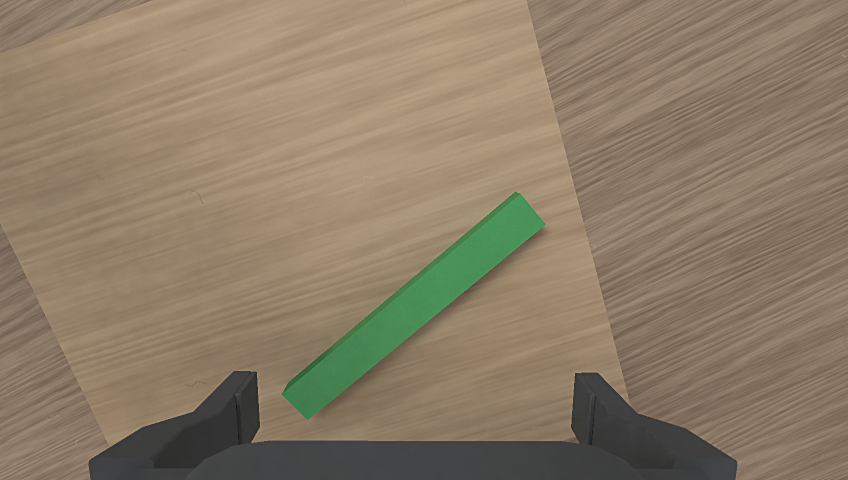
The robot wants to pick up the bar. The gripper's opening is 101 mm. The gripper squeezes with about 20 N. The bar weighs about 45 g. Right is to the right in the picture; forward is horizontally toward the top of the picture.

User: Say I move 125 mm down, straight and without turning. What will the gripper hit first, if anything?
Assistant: The table

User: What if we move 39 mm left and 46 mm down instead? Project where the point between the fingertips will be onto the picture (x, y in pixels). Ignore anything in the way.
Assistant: (324, 343)

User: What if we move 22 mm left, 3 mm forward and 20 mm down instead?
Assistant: (356, 365)

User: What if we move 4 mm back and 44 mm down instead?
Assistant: (416, 355)

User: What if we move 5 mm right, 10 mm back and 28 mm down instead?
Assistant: (428, 387)

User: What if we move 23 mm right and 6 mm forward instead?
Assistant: (489, 383)

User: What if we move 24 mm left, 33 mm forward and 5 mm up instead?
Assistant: (336, 307)

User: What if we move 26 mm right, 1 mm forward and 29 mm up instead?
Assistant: (513, 451)

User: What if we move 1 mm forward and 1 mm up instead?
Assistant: (416, 399)
